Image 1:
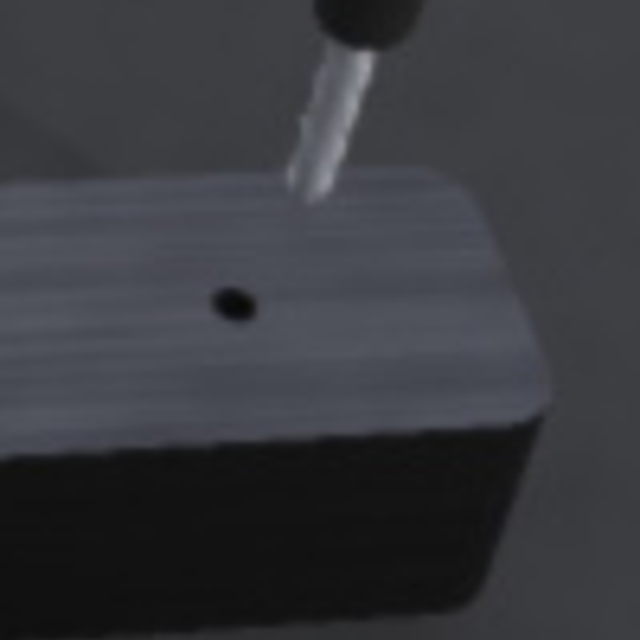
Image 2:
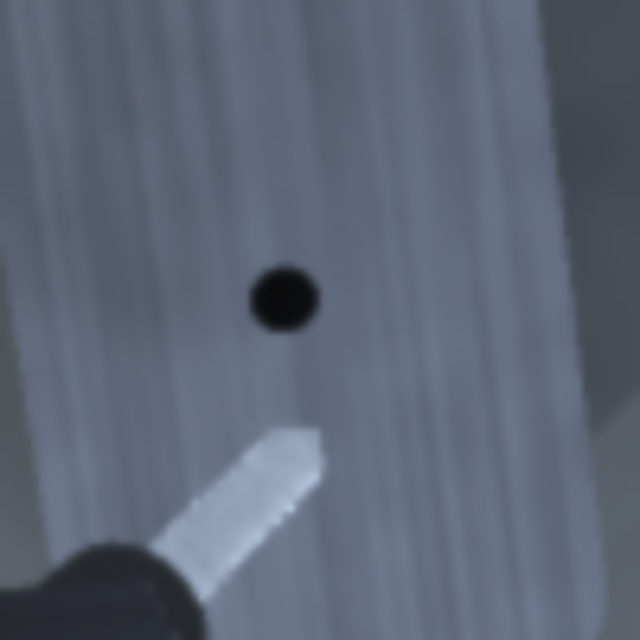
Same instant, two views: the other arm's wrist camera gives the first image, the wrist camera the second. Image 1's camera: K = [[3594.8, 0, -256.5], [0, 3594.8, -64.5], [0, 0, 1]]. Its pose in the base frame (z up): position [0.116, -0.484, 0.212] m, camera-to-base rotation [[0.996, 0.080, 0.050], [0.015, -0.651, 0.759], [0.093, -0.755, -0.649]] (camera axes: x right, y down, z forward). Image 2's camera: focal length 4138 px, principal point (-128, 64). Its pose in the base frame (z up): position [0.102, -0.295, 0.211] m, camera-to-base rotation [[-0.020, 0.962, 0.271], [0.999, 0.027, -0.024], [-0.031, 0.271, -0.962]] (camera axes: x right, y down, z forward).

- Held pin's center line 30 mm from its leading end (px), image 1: (358, 25)
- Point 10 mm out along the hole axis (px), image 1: (257, 219)
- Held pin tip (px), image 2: (315, 434)
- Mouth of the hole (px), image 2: (284, 299)
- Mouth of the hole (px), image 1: (234, 305)
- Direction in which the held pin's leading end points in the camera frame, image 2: [0.35, -0.17, 0.92]

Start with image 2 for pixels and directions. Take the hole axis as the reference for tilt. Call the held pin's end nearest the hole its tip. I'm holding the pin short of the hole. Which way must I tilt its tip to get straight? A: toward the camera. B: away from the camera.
A

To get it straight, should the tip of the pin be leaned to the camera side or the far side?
Lean it 9° to the camera side.
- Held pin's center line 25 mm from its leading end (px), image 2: (175, 574)
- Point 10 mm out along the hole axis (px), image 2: (296, 363)

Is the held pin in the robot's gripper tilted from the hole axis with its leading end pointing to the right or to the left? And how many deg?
Right, 17°

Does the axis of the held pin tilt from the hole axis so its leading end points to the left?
No
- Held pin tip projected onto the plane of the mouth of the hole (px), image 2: (300, 361)
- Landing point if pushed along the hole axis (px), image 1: (275, 299)

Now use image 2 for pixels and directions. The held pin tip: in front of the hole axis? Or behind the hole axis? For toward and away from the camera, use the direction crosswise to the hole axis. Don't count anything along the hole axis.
Behind
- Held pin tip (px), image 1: (301, 205)
